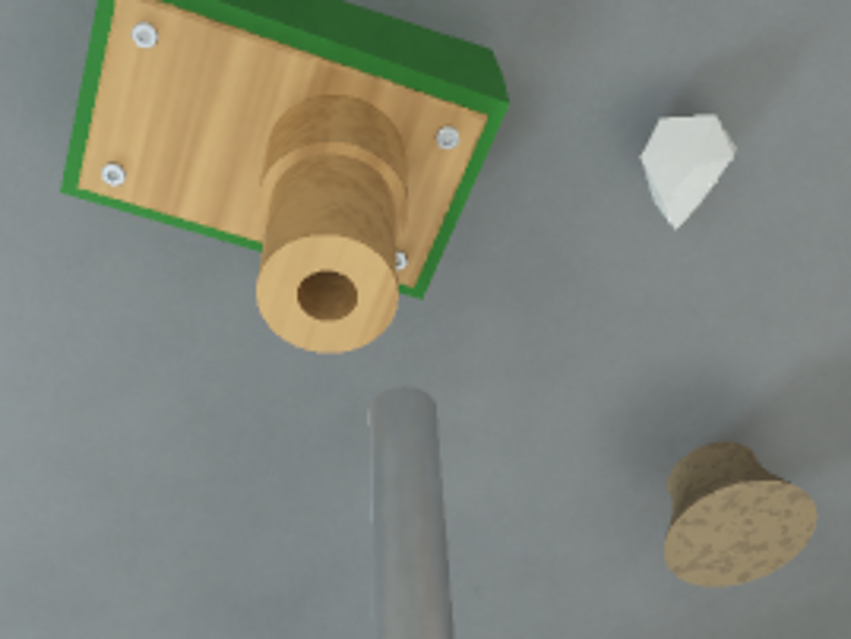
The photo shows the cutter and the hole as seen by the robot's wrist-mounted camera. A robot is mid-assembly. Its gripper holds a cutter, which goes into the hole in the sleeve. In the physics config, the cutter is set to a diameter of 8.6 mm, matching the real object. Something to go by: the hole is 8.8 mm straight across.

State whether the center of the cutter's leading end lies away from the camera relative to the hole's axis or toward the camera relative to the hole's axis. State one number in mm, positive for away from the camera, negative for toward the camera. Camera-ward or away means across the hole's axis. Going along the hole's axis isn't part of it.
-0.7
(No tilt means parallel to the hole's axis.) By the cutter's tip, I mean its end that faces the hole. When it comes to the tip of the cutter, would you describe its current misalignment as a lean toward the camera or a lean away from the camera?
Toward
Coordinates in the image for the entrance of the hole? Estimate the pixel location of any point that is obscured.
(327, 296)
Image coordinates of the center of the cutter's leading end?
(402, 405)
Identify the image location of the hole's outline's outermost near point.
(327, 270)
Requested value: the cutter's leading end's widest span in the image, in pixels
54 px
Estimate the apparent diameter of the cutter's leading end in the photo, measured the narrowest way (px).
38 px
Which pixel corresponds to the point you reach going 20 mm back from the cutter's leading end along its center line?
(408, 530)
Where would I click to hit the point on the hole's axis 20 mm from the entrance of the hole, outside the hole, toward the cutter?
(322, 381)
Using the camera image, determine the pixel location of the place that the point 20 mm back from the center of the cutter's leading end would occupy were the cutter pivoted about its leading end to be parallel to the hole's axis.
(405, 518)
